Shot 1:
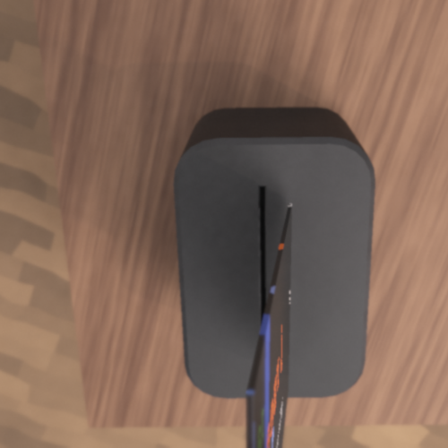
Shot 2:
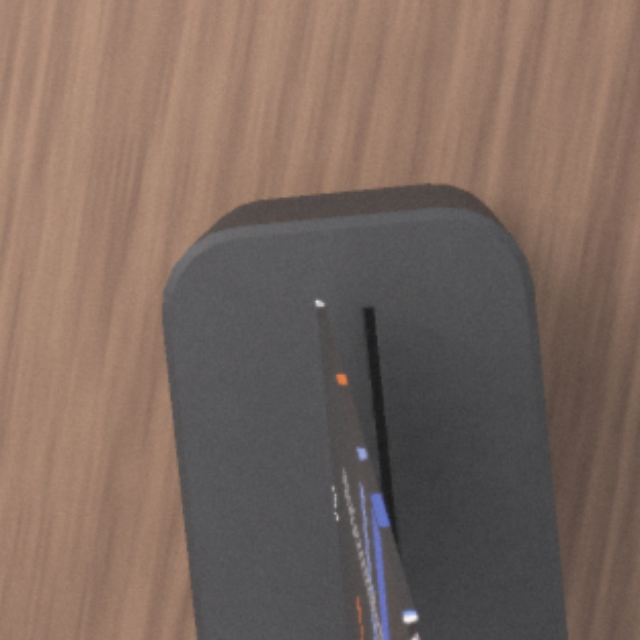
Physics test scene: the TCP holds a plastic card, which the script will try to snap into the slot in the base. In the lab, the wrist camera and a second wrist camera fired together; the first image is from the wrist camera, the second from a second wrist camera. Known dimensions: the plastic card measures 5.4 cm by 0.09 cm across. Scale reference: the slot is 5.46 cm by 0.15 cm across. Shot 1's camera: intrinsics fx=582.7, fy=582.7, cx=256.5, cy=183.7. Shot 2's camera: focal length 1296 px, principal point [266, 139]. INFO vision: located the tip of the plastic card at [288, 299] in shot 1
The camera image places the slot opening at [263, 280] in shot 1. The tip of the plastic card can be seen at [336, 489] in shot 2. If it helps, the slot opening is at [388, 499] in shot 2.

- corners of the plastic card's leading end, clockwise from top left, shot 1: [288, 208], [292, 208], [288, 384], [285, 384]
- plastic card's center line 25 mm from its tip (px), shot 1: [282, 345]
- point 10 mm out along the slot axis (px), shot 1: [263, 298]
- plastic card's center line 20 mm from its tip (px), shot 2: [351, 554]
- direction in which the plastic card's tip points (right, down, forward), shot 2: [-0.03, -0.14, 0.99]
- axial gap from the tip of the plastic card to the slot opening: 4.6 mm
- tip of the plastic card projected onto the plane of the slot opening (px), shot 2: [337, 478]
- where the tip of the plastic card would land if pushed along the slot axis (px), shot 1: [287, 291]
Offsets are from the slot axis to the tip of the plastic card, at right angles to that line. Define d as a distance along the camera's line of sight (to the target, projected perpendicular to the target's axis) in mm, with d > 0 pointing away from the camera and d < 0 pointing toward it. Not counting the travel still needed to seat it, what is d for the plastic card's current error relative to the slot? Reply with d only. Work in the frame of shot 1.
3.9
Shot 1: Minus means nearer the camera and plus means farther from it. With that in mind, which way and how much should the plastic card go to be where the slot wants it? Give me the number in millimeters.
-3.9 mm
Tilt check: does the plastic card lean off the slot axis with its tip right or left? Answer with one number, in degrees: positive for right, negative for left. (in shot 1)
6.0
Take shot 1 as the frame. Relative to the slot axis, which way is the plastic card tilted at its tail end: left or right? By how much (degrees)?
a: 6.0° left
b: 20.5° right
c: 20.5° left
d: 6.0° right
a
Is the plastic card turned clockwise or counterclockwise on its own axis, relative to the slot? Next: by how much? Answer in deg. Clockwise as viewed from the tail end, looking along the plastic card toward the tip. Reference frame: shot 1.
0.6° clockwise
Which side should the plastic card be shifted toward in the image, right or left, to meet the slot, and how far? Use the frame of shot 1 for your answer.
Left, 6.6 mm
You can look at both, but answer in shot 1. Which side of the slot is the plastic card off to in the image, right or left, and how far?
Right, 6.6 mm
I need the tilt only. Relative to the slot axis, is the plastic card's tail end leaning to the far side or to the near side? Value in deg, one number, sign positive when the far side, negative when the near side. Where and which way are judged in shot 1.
-5.9
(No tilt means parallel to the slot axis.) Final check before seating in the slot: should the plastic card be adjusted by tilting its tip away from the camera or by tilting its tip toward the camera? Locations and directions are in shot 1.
It should be adjusted by tilting its tip 5.9° toward the camera.
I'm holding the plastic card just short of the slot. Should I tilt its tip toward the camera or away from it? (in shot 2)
Away from the camera.
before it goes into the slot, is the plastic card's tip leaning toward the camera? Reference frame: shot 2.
yes
